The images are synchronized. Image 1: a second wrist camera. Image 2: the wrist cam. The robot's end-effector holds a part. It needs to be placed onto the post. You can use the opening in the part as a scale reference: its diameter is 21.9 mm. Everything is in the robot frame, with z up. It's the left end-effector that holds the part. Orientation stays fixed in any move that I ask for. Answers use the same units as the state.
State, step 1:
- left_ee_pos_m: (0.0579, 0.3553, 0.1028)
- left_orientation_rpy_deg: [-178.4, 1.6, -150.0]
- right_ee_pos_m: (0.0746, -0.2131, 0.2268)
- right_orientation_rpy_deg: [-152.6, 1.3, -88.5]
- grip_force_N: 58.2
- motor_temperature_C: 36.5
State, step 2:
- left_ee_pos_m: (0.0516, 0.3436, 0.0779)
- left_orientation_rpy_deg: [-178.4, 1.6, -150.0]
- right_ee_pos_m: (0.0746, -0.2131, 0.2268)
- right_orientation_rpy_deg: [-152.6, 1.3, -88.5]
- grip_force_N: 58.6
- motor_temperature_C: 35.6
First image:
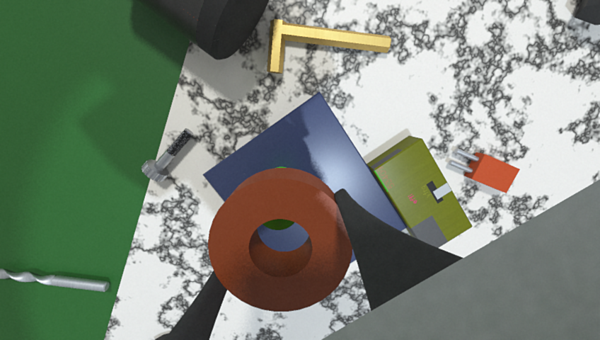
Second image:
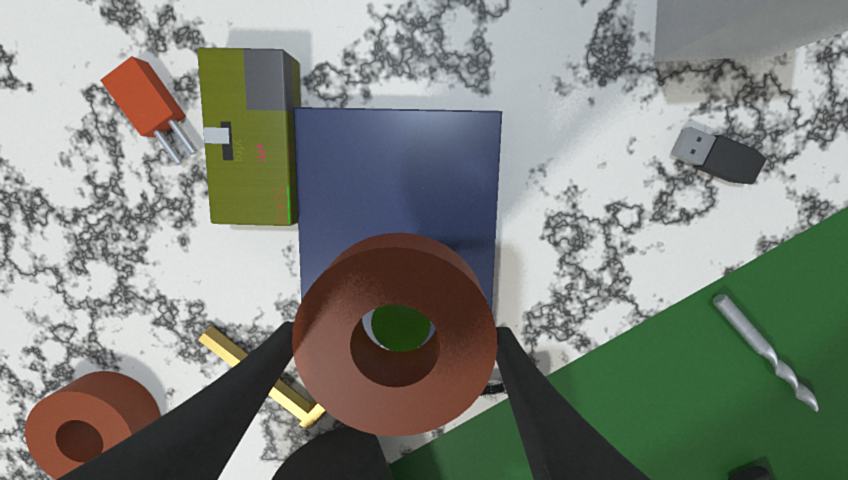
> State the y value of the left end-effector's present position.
0.3436 m
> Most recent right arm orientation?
[-152.6, 1.3, -88.5]
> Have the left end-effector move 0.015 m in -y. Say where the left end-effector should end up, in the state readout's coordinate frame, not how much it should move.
(0.0516, 0.3286, 0.0779)
